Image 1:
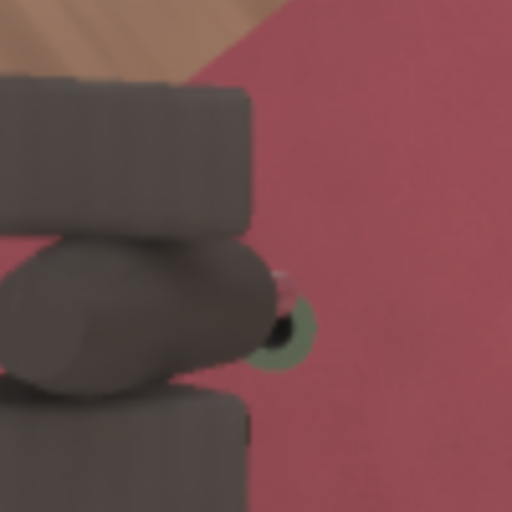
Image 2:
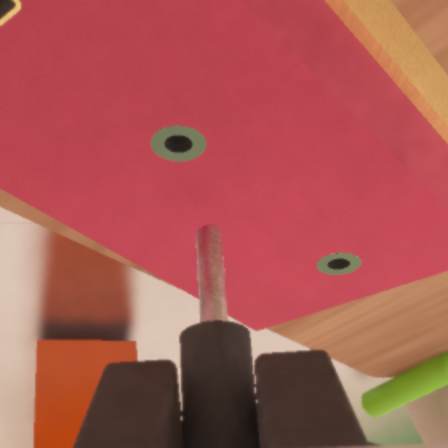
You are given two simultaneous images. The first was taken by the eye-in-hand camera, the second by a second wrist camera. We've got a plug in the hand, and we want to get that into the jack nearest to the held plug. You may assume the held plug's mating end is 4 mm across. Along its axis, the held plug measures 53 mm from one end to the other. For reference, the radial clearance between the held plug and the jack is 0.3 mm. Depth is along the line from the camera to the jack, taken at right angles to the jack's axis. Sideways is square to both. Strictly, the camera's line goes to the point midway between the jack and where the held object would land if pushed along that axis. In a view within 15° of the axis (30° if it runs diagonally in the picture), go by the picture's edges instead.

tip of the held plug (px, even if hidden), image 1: (278, 293)
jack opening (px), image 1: (272, 327)
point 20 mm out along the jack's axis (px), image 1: (212, 352)
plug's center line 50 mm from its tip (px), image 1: (53, 321)
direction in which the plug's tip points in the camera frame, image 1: [0.28, 0.02, 0.96]
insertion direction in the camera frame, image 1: [0.27, -0.04, 0.96]
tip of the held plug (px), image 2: (208, 229)
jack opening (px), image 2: (178, 143)
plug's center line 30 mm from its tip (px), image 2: (219, 418)
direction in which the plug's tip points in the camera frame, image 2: [-0.03, -0.86, 0.51]
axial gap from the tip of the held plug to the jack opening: 13.5 mm
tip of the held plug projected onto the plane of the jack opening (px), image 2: (208, 159)
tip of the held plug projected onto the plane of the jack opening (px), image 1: (314, 281)
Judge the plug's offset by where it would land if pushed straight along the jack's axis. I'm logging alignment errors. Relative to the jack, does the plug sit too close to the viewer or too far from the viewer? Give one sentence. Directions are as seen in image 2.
It sits too far from the viewer.
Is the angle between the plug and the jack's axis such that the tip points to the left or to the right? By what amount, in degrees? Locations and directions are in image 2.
left, 3°
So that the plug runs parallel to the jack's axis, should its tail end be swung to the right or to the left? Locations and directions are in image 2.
left
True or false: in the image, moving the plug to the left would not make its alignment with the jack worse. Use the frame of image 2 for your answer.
True
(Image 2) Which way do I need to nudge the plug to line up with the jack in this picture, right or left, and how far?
Left, 4.9 mm
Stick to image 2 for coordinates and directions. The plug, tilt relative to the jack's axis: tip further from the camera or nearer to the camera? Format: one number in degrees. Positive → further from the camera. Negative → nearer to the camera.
+1
